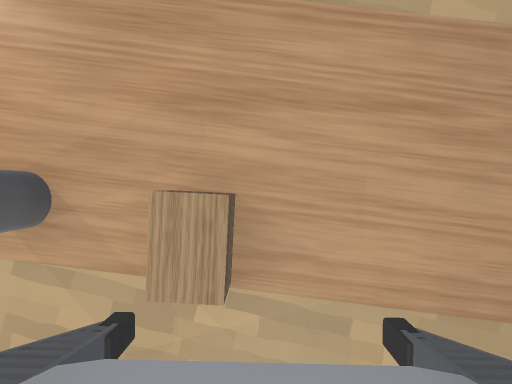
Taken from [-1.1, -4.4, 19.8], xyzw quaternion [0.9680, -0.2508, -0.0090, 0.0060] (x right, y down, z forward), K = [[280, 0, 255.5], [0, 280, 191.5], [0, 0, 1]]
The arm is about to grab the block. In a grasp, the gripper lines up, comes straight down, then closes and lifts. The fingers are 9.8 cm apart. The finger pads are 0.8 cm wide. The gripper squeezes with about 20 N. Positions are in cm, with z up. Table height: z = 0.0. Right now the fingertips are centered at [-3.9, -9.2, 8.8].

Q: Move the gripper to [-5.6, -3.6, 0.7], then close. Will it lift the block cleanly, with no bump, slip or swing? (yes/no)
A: yes
